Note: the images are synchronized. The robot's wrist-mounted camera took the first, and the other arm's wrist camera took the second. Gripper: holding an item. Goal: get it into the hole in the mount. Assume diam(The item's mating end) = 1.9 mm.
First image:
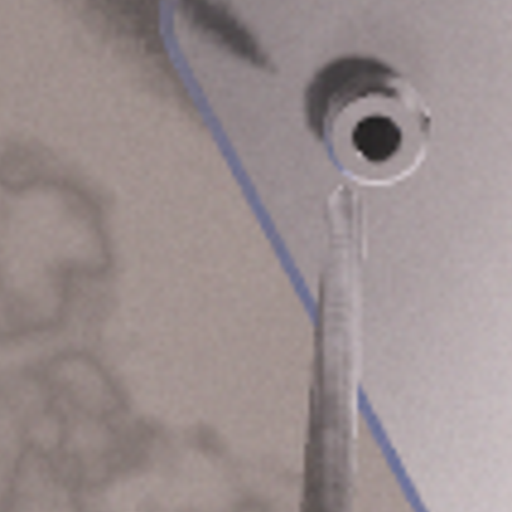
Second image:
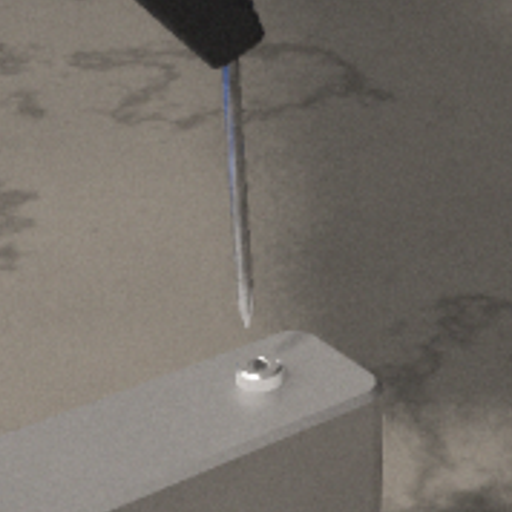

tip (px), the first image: (346, 186)
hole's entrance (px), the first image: (376, 138)
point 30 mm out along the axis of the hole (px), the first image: (385, 418)
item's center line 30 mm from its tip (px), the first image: (326, 506)
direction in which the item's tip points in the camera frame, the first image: [0.10, -0.30, 0.95]
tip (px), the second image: (246, 327)
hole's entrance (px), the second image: (258, 364)
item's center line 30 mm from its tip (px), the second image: (230, 71)
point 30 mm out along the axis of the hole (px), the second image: (249, 116)
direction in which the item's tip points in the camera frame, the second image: [-0.05, 0.81, 0.58]
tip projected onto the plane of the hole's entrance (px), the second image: (248, 358)
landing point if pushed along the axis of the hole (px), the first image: (346, 156)

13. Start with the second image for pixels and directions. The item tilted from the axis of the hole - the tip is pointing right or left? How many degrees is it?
right, 1.1°

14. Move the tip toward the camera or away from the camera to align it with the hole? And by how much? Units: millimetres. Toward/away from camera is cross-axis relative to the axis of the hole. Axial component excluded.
toward, 1.4 mm

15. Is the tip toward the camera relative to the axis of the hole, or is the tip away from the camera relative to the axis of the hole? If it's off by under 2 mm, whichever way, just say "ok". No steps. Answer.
ok

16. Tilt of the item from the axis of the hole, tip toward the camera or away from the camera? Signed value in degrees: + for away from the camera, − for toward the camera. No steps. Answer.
-1.2

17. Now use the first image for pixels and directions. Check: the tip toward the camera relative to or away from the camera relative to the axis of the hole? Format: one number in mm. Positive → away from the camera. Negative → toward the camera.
1.0

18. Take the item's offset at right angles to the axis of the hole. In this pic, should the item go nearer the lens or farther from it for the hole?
Nearer
